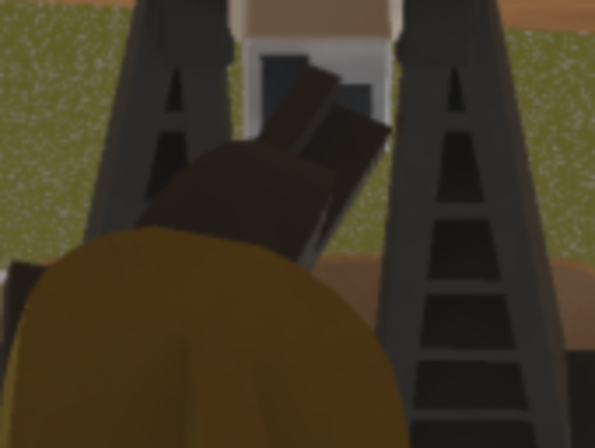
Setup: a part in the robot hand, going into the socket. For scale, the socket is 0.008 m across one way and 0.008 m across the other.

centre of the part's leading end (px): (344, 119)
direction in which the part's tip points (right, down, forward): [0.41, -0.53, 0.75]
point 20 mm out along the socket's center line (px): (317, 285)
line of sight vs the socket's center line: 36 degrees
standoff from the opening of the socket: 0.0013 m
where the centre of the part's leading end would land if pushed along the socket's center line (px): (344, 108)
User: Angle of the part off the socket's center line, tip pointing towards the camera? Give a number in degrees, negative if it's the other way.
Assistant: -5
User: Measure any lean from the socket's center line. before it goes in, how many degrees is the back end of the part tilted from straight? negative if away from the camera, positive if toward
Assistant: +5°
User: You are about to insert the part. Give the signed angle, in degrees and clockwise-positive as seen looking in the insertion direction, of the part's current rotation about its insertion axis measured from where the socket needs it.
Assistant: +13°
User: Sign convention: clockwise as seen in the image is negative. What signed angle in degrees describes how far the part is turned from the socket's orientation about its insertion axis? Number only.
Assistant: -13
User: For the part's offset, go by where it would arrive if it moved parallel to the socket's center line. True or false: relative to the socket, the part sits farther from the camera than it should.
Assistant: True
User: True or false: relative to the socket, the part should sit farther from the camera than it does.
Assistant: False
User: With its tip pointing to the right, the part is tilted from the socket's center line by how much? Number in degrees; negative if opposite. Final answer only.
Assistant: 20
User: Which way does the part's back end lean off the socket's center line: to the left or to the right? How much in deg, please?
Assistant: left, 20 degrees
